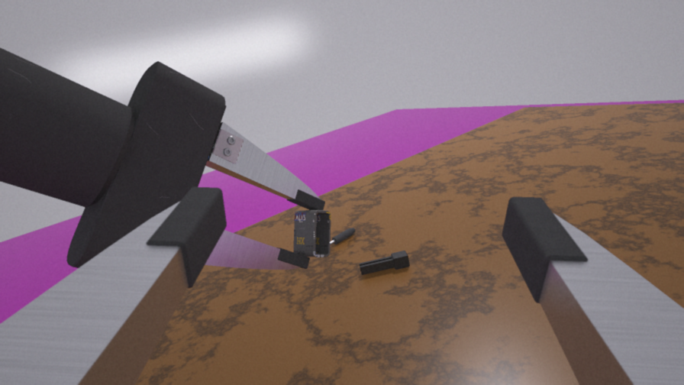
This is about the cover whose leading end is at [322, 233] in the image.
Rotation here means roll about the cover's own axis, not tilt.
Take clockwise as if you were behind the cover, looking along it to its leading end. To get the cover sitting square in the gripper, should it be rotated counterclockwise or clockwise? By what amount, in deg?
16° counterclockwise
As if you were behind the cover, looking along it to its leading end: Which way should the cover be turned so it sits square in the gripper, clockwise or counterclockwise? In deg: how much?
16° counterclockwise
